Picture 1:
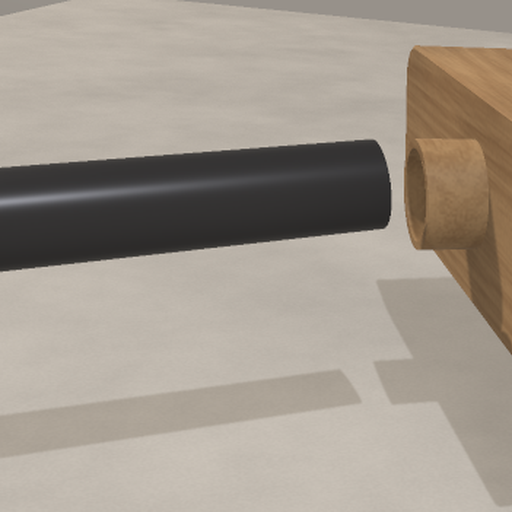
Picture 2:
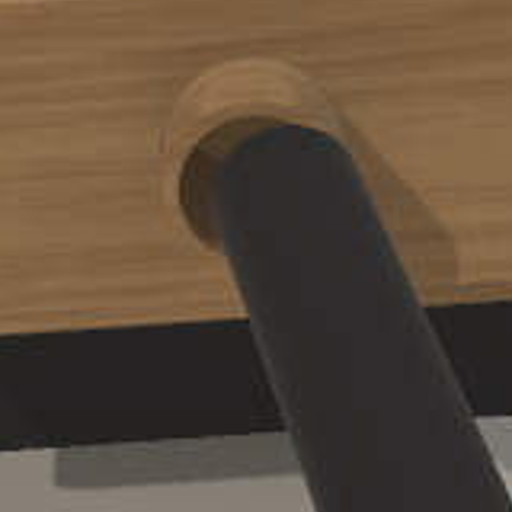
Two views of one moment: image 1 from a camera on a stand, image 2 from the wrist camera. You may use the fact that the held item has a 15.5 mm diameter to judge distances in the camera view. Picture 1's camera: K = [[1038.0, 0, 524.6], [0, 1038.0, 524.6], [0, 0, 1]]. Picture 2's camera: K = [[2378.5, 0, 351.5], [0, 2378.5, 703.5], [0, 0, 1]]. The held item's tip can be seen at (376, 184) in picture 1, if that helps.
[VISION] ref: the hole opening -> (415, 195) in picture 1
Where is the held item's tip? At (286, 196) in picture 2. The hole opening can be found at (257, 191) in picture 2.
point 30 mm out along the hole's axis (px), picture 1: (250, 197)
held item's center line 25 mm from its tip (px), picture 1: (237, 197)
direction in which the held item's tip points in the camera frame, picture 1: [0.90, -0.22, 0.39]
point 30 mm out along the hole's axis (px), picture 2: (268, 324)
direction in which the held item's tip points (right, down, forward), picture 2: [-0.20, -0.61, 0.76]
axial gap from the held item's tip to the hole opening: 7.8 mm
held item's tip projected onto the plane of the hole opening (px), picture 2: (282, 164)
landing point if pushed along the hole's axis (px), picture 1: (419, 184)

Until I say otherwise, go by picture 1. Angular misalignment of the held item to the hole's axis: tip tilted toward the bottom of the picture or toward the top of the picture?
up

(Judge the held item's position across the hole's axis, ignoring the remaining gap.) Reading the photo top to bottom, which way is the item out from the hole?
Toward the top

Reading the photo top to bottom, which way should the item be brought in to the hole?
Toward the bottom

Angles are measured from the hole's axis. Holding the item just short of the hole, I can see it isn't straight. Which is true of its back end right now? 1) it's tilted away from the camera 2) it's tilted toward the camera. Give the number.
2

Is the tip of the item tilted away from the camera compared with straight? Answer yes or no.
yes

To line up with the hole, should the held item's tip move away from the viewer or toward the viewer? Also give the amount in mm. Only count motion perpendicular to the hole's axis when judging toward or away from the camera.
3.5 mm away
